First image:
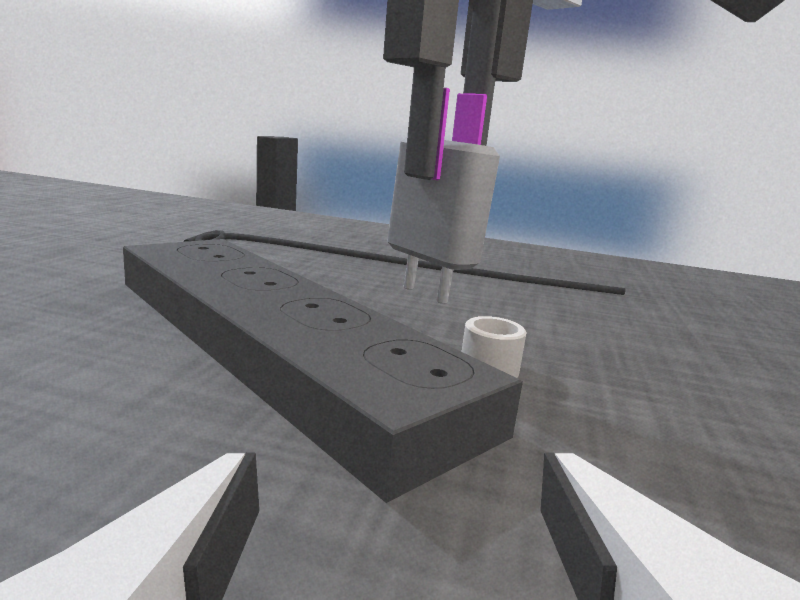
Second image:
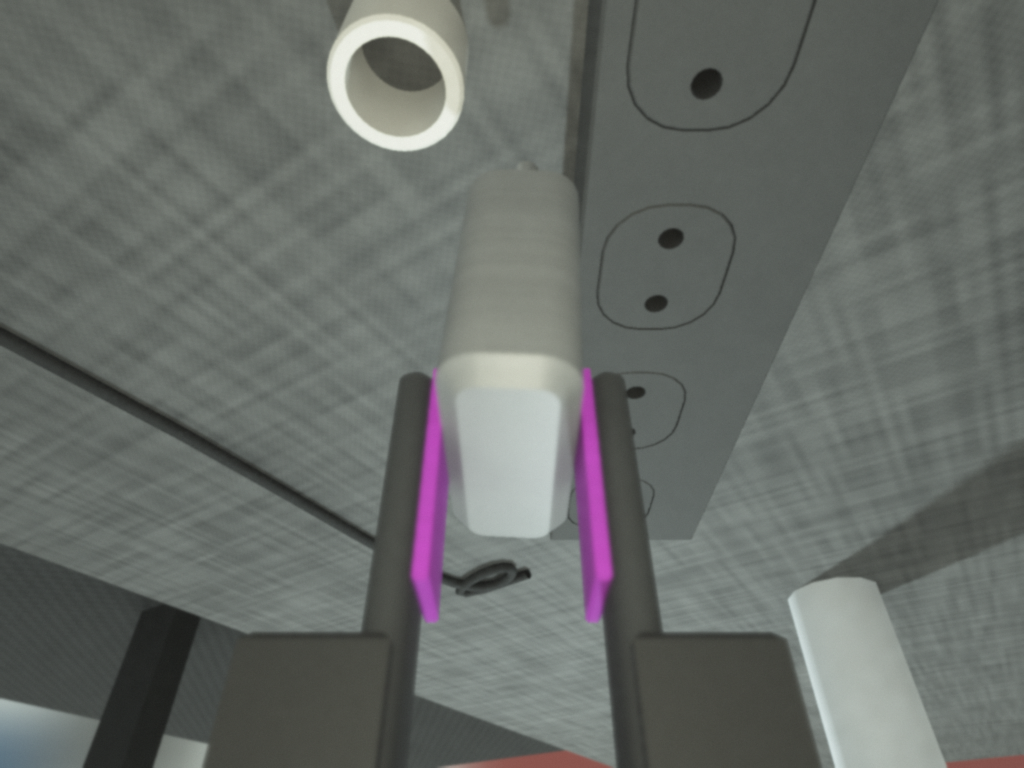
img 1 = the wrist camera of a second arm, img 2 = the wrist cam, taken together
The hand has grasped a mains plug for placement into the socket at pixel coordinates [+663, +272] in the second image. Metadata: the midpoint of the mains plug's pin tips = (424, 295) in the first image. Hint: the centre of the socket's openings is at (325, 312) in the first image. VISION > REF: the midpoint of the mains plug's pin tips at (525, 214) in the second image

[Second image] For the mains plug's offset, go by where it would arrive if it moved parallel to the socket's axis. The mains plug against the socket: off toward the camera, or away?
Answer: toward the camera
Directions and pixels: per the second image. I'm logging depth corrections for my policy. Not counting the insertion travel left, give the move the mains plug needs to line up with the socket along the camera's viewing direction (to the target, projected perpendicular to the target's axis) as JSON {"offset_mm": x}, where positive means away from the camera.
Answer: {"offset_mm": 28.4}
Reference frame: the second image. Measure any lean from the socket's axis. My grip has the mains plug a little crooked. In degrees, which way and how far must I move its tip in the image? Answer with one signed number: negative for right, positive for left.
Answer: 3°
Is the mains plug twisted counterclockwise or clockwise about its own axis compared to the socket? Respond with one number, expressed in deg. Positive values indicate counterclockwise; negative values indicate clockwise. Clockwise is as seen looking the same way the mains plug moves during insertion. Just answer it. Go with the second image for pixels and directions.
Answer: 0
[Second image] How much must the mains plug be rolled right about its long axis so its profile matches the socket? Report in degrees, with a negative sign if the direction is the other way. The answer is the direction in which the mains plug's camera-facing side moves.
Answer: 0
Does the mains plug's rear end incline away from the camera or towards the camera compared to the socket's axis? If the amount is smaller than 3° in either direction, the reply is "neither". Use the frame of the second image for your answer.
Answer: neither
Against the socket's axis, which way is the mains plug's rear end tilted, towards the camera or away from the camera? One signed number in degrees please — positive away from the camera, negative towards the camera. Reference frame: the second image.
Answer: -1
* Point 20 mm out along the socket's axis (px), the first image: (328, 263)
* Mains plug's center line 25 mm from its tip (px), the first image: (434, 233)
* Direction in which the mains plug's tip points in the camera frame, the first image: [-0.14, 0.95, 0.28]
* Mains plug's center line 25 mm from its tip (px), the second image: (520, 300)
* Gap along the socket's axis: 9.2 mm
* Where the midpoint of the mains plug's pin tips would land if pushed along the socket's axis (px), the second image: (525, 188)
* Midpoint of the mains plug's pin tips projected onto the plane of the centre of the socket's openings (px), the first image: (422, 316)
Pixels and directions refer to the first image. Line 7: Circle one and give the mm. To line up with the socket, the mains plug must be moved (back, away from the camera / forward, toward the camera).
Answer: Forward, toward the camera, 4.6 mm
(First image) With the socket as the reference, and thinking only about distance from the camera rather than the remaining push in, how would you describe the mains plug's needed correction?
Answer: Closer to the camera
